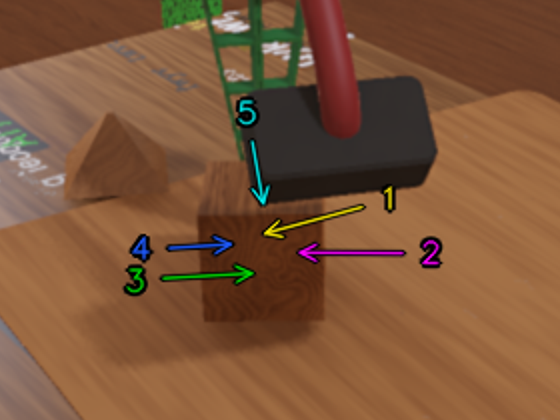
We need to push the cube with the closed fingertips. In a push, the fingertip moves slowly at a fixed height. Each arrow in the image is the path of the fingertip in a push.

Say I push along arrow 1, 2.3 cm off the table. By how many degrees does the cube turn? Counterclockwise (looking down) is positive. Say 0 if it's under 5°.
26
